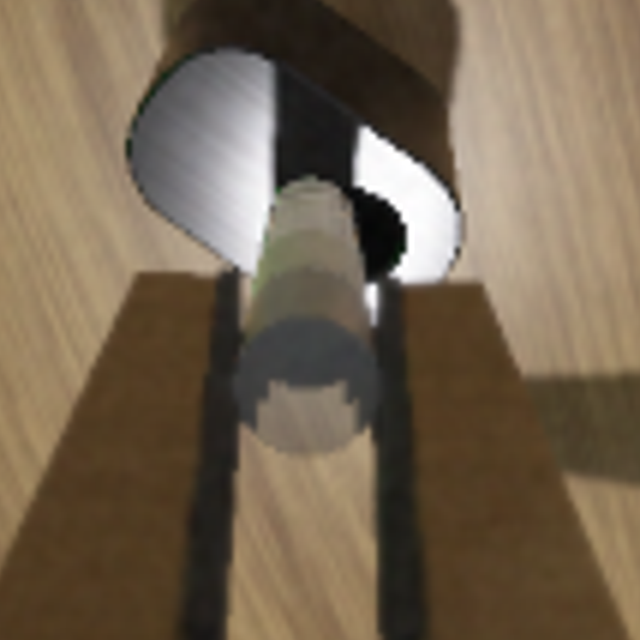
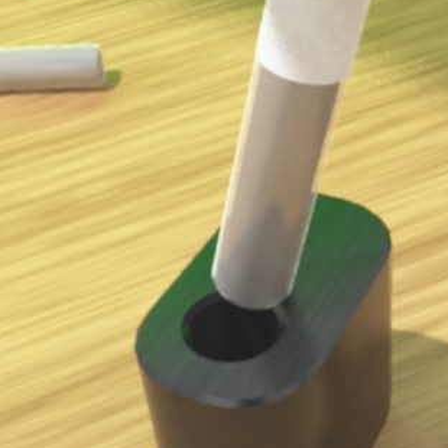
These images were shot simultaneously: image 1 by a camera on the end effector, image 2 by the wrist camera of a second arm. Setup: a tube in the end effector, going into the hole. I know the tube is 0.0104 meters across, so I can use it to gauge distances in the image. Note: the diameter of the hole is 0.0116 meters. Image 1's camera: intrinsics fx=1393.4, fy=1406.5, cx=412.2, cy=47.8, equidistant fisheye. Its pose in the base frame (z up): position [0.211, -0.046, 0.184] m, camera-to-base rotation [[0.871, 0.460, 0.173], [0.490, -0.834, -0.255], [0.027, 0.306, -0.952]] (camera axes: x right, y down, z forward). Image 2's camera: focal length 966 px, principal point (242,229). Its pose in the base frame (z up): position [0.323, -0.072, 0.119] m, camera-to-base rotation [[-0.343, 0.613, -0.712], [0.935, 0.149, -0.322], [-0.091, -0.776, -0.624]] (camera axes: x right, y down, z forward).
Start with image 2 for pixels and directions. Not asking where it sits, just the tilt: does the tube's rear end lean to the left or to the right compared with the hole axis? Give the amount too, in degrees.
Right, 15°

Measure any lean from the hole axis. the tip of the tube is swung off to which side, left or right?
left

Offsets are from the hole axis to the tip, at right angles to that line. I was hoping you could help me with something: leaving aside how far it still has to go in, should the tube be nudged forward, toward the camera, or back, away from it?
forward

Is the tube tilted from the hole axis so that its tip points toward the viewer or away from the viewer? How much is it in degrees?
Away, 1°
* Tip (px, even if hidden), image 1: (311,221)
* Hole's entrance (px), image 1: (351,239)
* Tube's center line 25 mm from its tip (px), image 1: (309,266)
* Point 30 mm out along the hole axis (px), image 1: (347,369)
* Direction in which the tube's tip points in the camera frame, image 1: [-0.07, -0.05, 1.00]
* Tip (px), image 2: (251,283)
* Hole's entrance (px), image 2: (233,323)
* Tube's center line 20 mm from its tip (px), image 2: (280,157)
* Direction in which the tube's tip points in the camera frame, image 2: [-0.17, 0.77, 0.62]
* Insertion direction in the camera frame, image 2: [0.09, 0.78, 0.62]
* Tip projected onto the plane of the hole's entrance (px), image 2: (252,294)
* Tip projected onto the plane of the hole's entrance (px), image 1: (311,214)

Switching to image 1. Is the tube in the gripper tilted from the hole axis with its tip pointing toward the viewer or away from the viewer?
Away
